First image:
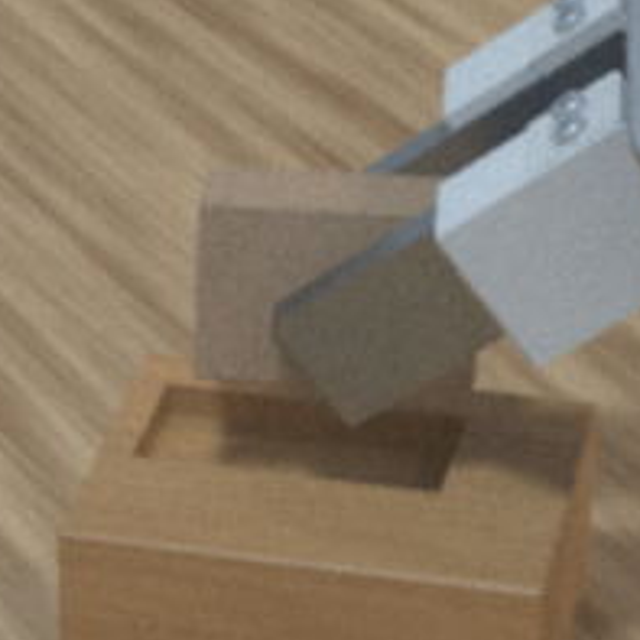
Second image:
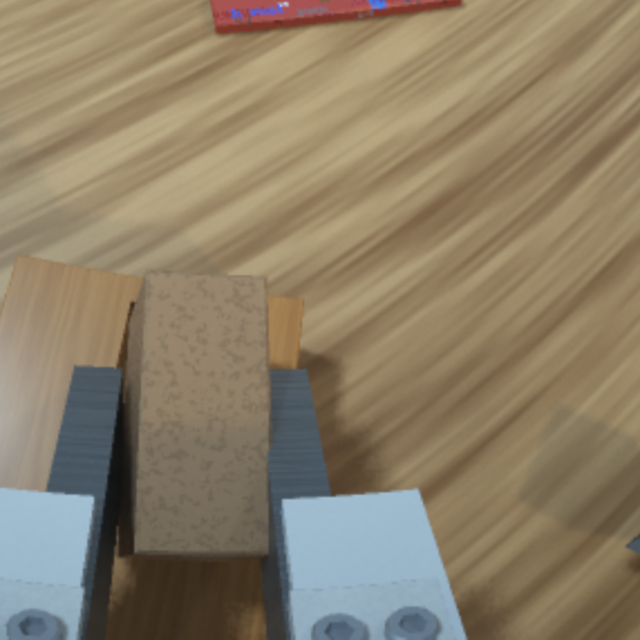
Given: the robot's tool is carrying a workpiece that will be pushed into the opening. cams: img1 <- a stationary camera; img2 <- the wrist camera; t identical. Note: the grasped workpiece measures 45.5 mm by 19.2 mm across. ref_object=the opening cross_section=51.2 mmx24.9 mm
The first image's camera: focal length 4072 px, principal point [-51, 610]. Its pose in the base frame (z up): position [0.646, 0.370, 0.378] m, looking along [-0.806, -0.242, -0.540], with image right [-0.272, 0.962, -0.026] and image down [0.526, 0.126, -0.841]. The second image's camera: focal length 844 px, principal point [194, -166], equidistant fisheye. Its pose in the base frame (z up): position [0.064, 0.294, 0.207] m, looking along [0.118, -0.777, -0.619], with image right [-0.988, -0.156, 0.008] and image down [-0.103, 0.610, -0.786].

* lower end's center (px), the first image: [335, 367]
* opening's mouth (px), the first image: [300, 437]
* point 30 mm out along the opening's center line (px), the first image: [303, 276]
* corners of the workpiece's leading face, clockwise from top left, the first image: [204, 341], [472, 355], [470, 394], [196, 379]
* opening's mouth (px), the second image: [169, 426]
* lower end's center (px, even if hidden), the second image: [177, 441]
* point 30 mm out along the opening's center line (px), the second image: [166, 391]
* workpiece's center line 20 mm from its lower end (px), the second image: [195, 421]
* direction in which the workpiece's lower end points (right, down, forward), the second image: [-0.16, 0.76, 0.62]
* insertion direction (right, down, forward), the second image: [-0.01, 0.79, 0.62]
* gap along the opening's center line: 12.5 mm
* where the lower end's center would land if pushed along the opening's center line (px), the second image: [178, 452]
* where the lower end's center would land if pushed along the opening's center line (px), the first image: [333, 433]

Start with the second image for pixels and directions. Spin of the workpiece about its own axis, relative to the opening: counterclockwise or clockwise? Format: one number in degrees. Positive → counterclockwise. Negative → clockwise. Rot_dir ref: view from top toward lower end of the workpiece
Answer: 8

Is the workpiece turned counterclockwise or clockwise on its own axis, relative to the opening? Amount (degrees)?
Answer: 8° counterclockwise

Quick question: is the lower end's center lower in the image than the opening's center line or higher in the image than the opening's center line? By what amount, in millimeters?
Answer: 5.4 mm lower

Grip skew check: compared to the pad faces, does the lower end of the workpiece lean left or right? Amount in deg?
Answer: 9° left

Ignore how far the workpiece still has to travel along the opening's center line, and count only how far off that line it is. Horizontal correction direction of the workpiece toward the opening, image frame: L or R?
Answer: L

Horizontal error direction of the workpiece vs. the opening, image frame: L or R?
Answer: R

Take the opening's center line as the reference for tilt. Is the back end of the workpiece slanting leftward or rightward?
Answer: It slants rightward.

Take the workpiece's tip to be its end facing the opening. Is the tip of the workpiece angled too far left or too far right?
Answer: Too far left

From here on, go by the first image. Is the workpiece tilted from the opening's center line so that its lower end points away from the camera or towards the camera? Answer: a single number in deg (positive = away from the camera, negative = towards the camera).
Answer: -9

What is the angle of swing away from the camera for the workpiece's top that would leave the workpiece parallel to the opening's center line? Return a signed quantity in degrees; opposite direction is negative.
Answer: -9

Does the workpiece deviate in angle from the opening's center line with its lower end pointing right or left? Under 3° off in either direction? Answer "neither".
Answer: neither

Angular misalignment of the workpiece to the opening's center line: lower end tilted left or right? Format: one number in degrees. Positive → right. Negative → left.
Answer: -1
